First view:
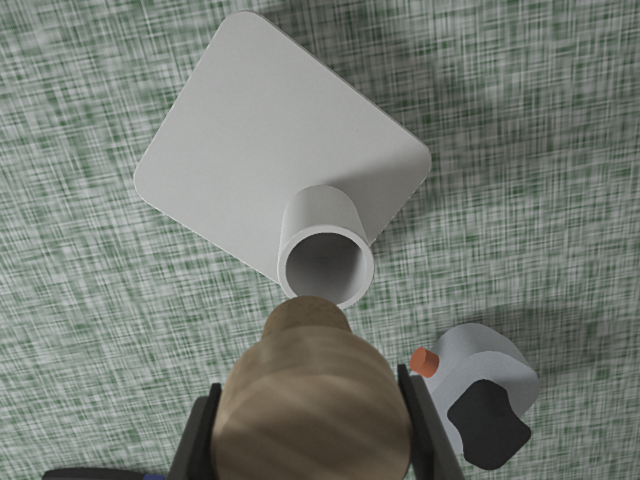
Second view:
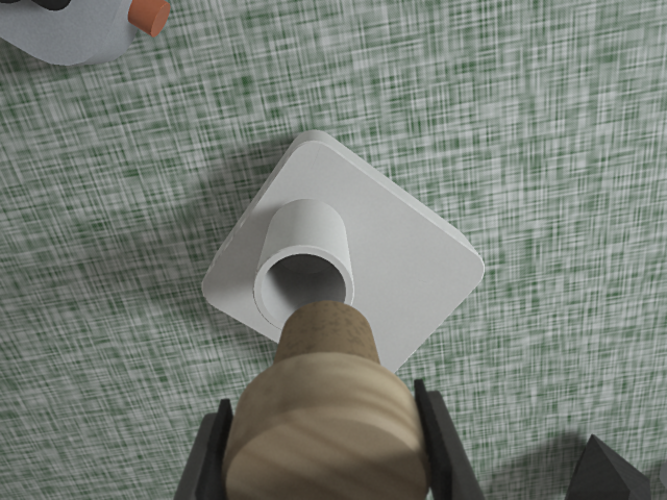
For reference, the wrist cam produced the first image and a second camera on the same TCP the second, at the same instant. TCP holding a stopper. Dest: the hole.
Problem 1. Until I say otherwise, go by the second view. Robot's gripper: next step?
Tilt the stopper's tail end 3.4° nearer to the camera, pivoting on its tip. Shift the stopper 6.0 mm to the left and 3.5 mm further from the camera. Then guide it straight in.
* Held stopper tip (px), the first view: (306, 334)
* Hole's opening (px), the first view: (326, 270)
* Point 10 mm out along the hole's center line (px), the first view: (328, 286)
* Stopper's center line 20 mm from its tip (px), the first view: (309, 388)
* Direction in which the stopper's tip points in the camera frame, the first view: [-0.06, -0.32, 0.95]
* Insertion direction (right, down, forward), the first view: [-0.04, -0.37, 0.93]
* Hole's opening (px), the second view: (303, 292)
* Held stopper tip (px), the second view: (326, 339)
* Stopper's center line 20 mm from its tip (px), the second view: (326, 405)
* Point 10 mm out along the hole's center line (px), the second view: (302, 310)
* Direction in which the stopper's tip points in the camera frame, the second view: [-0.01, -0.45, 0.89]
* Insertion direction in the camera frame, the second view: [-0.03, -0.40, 0.92]
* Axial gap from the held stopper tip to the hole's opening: 28.1 mm
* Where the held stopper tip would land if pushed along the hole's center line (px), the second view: (325, 281)
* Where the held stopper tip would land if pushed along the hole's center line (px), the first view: (305, 280)
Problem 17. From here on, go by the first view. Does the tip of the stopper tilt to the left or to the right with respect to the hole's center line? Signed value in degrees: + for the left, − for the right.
+1.3
